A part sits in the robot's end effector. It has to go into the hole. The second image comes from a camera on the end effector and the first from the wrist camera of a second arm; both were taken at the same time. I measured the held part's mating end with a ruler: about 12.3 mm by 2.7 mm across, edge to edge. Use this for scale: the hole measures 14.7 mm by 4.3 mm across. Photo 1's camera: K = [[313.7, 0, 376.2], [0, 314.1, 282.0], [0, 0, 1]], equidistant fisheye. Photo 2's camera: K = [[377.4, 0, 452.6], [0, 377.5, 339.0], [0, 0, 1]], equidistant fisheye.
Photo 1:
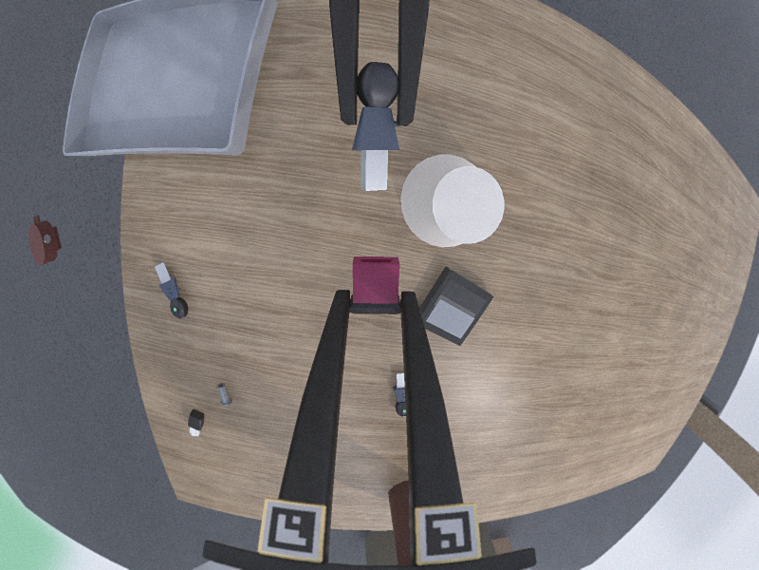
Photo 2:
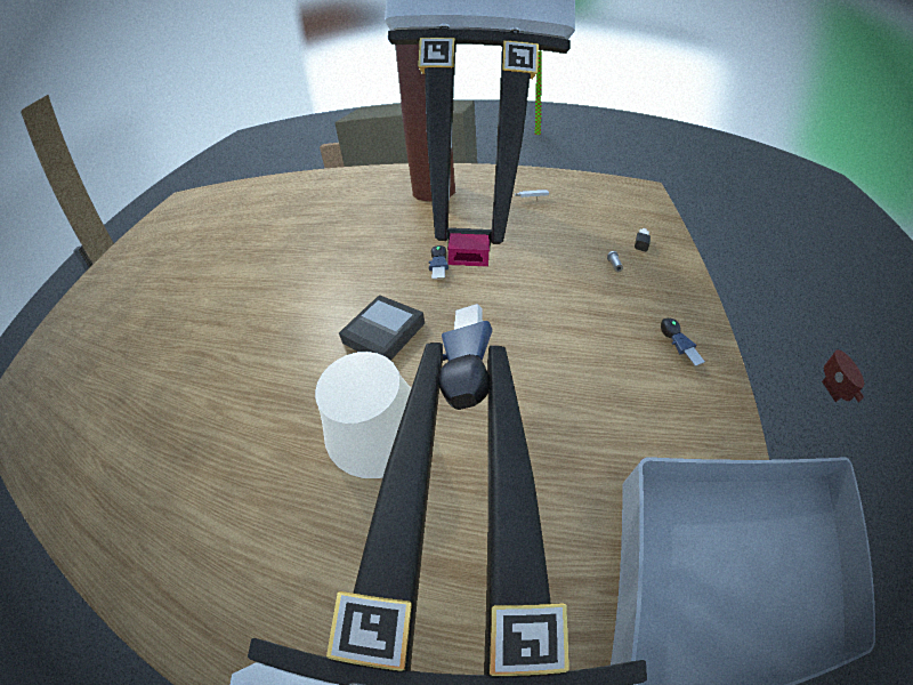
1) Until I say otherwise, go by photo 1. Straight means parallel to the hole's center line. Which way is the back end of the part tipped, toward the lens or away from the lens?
Toward the lens
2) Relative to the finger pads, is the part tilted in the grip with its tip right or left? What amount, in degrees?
0°
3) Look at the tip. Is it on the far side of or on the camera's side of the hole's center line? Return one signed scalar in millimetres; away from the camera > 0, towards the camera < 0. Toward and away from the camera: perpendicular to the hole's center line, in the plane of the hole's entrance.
10.6
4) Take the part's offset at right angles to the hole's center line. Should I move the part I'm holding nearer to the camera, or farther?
I should move it nearer.
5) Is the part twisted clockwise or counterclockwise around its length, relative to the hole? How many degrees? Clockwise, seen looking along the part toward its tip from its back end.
23° counterclockwise
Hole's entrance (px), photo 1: (376, 260)
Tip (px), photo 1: (375, 189)
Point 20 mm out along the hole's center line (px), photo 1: (377, 215)
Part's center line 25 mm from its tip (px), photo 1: (376, 132)
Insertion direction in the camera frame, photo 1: [-0.02, 0.90, 0.43]
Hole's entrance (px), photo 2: (468, 257)
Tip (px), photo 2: (467, 309)
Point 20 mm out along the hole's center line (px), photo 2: (467, 278)
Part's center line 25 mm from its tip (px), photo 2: (466, 344)
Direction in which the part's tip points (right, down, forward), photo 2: [0.06, -0.60, 0.80]
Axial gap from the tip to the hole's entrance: 28.9 mm
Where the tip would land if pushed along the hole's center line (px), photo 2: (469, 276)
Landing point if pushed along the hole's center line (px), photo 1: (374, 251)
